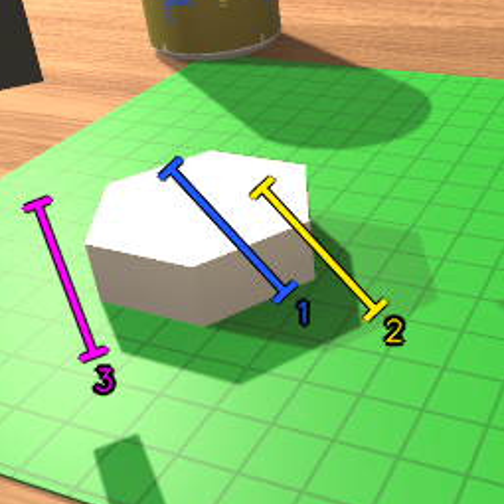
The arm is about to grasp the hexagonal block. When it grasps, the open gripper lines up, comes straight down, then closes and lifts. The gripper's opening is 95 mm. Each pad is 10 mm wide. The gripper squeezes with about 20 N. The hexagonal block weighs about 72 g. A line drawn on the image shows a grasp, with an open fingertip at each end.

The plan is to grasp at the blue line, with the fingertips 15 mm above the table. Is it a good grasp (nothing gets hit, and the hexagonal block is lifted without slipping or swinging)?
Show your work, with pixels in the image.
Open fingertips: (170, 168) and (284, 292)
Way in: clear.
The fingers overlap it by 6 mm from their tips.
Width at the pads: 67 mm
Once gripped, the pads press on it head-on.
Weight: about 72 g
Center of mass: (207, 229), 3 mm horizontally from the middle of where it's gripped
The pads can hold that.
Answer: Yes.
